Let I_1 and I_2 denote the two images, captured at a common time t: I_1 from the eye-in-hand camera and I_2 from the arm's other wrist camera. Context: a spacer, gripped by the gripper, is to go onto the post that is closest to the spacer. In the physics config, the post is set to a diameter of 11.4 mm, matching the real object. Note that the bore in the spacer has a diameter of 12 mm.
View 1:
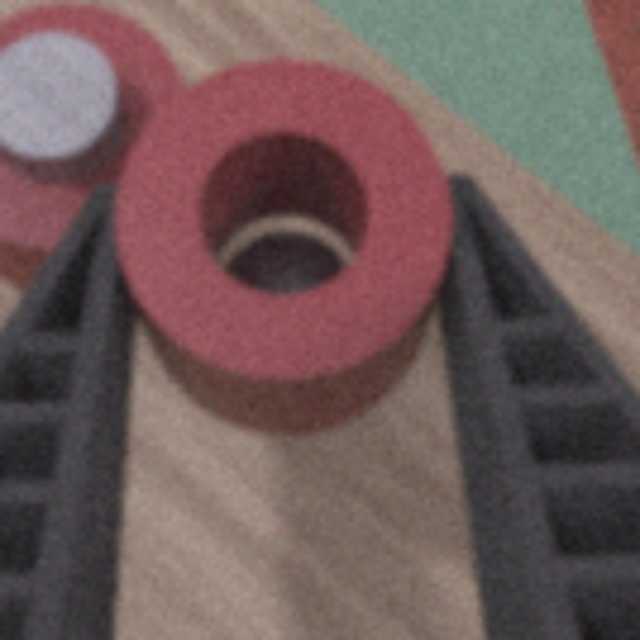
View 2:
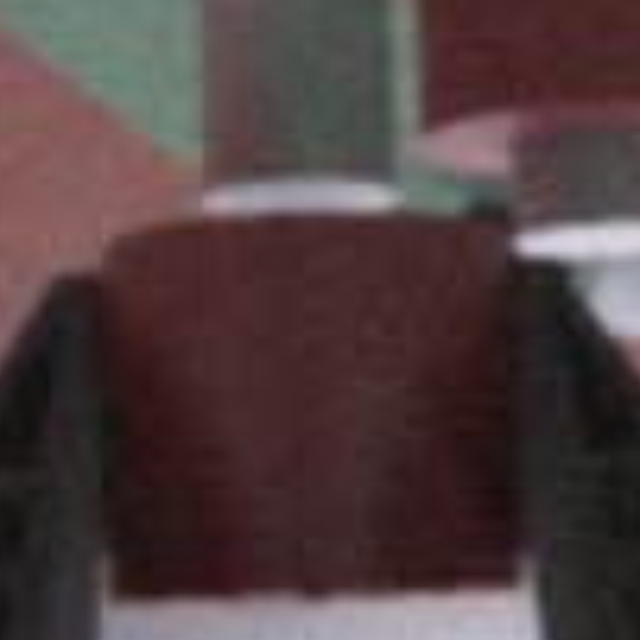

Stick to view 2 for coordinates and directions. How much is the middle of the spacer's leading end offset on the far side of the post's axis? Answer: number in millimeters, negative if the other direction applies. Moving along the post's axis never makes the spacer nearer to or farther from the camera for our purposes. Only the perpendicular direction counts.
0.0
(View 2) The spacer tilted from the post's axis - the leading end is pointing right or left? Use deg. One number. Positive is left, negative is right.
0
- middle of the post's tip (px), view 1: (287, 297)
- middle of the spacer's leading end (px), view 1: (286, 289)
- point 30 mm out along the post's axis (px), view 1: (283, 177)
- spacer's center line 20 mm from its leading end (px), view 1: (283, 211)
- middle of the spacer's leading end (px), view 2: (303, 242)
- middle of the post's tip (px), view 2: (300, 200)
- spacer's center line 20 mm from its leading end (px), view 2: (316, 601)
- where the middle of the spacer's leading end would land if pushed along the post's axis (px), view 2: (302, 200)
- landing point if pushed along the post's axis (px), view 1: (286, 297)
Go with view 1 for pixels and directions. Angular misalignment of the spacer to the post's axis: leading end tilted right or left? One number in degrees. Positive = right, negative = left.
0
